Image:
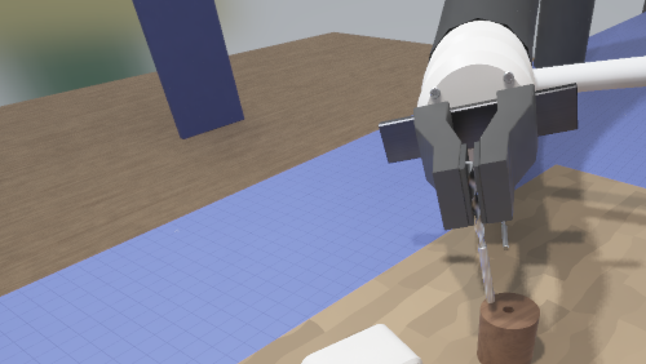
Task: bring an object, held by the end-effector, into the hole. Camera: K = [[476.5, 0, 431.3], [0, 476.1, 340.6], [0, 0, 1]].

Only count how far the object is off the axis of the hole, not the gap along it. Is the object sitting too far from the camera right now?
No

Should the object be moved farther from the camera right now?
Yes

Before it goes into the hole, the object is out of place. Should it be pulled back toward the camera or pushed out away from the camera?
Pushed out

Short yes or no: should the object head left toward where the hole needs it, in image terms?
No

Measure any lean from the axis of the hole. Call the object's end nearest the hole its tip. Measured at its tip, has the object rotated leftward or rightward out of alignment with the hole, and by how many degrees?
Rightward, 11.4°

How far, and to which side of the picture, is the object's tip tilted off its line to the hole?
11.4° to the right
